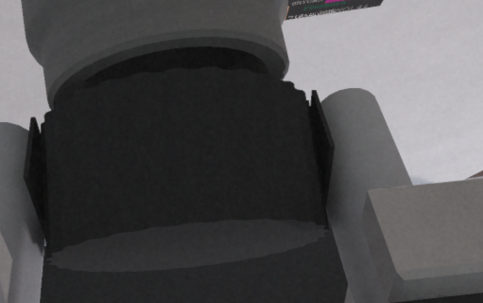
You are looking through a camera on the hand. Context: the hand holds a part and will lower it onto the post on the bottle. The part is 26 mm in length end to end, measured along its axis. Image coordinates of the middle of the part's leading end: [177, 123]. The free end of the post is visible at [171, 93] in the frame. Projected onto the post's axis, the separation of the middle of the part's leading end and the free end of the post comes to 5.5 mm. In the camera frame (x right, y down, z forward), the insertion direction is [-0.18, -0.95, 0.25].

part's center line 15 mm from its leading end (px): [184, 193]
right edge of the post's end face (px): [284, 73]
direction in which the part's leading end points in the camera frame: [-0.11, -0.96, 0.26]
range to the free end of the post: 13.6 cm
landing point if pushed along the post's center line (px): [172, 99]
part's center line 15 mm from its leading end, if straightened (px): [189, 192]
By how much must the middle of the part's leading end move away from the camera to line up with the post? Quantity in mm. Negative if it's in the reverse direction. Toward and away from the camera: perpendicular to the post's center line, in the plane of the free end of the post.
-3.2
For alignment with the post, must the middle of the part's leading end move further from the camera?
no
